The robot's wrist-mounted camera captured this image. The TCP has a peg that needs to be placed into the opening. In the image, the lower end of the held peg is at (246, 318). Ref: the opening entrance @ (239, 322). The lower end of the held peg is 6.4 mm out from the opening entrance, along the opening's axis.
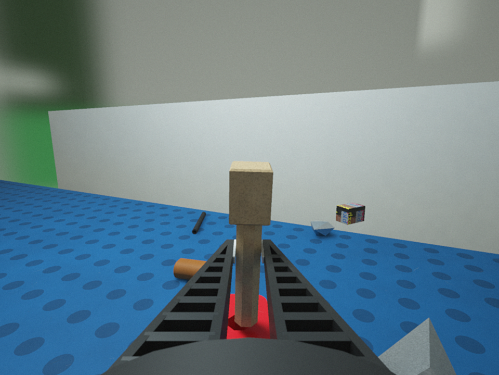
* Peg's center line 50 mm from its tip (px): (248, 242)
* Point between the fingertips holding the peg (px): (248, 242)
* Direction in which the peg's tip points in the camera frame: [-0.03, 0.96, 0.27]
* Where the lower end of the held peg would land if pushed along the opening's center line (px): (246, 327)
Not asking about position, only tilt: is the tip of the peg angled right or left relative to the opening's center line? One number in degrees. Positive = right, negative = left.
-2
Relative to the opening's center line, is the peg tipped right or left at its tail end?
Right
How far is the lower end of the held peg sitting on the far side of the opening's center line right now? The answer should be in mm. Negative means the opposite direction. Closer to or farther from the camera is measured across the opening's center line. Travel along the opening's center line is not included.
-4.9
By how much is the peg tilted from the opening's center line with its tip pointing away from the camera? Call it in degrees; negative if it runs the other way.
5
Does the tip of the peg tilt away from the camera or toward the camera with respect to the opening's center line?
Away
